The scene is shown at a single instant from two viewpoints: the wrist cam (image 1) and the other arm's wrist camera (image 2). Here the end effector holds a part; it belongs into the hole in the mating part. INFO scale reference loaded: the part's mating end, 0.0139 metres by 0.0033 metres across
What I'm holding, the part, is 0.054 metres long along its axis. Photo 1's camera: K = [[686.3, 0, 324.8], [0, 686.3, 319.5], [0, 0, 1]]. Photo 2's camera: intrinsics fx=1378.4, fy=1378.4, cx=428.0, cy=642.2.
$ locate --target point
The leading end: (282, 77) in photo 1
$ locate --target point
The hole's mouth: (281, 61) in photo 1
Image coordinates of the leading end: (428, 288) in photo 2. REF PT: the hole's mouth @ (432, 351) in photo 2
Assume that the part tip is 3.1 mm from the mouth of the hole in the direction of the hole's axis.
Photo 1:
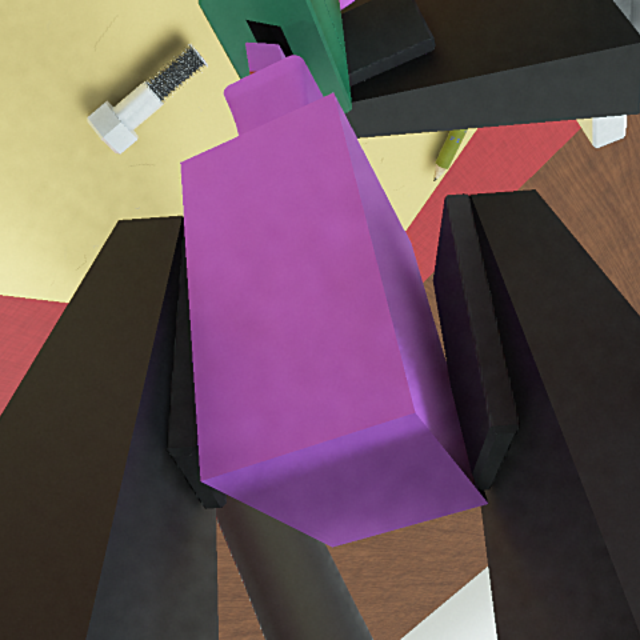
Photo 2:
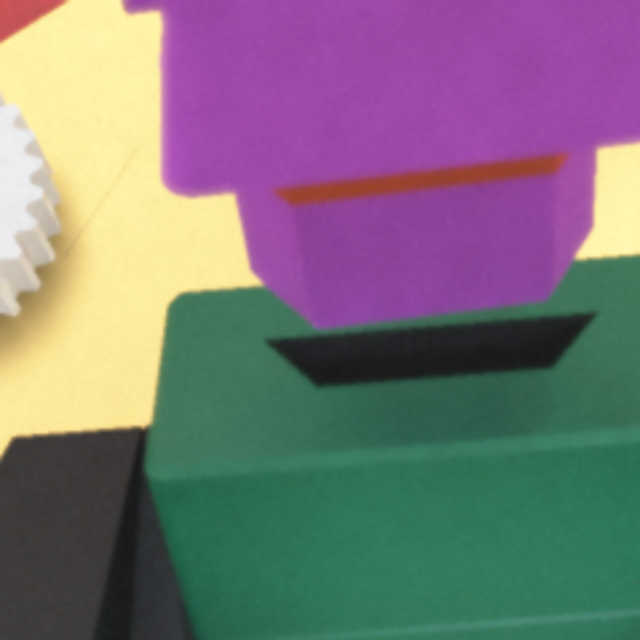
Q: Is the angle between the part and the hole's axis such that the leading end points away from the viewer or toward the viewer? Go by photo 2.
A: away

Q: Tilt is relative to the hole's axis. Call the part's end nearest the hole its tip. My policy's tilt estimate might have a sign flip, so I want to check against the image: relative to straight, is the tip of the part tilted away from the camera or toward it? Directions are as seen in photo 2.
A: The tip is tilted away from the camera.
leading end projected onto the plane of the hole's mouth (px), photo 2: (433, 352)
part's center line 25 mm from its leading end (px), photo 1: (312, 227)
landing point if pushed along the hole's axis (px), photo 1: (282, 61)

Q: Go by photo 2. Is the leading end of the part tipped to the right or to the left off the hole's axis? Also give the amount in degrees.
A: 0 deg
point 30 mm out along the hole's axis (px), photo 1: (290, 249)

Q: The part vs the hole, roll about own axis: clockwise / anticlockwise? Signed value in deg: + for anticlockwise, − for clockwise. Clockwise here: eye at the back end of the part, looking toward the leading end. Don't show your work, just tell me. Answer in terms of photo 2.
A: 4

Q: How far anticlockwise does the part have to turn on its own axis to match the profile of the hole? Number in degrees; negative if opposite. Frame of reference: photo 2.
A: -4
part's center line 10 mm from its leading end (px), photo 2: (411, 54)
